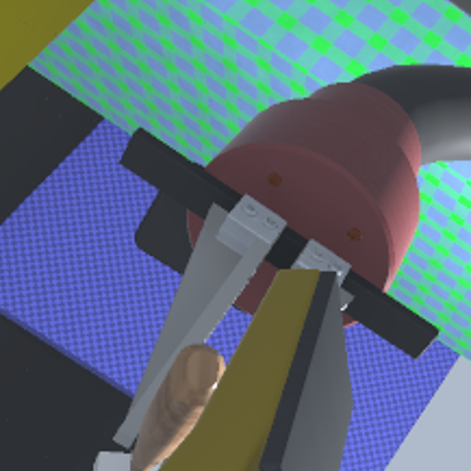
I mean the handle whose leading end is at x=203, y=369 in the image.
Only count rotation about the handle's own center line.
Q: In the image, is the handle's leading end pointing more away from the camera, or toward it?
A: toward

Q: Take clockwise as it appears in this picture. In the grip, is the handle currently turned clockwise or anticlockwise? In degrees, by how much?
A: 27° anticlockwise

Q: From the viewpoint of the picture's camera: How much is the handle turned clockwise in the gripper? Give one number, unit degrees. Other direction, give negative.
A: -27

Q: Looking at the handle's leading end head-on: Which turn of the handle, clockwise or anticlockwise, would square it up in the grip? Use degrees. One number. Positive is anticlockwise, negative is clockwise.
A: -27

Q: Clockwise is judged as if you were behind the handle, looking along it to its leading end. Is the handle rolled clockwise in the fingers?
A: yes
